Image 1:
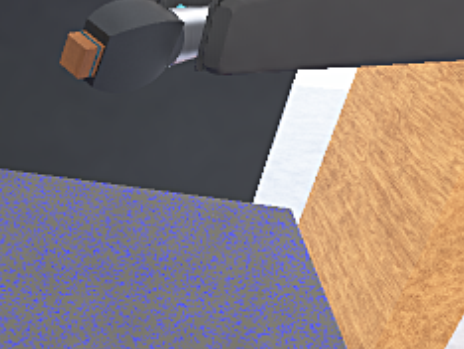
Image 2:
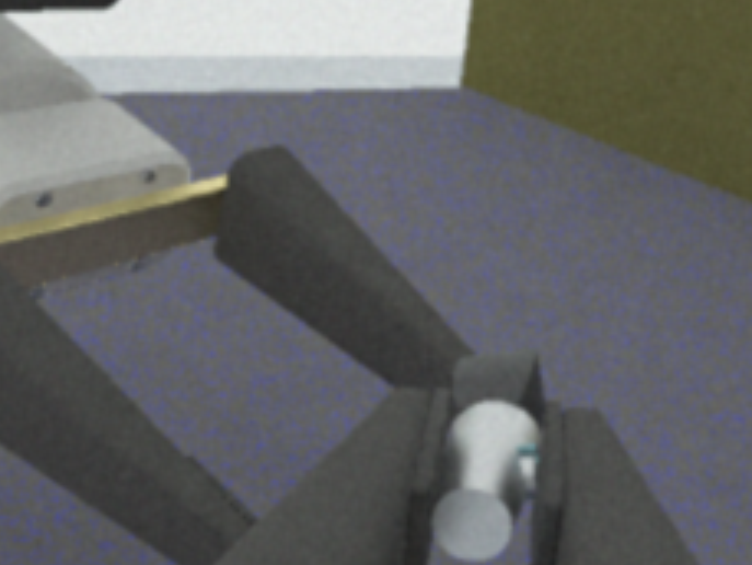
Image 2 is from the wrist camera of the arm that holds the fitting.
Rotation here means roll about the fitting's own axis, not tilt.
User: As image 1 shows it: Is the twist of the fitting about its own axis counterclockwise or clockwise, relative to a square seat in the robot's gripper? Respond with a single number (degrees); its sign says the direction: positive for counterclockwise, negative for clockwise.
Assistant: -15
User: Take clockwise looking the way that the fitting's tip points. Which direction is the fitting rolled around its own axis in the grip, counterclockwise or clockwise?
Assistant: Counterclockwise
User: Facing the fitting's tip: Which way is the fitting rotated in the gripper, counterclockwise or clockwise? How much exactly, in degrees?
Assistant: Clockwise, 15°
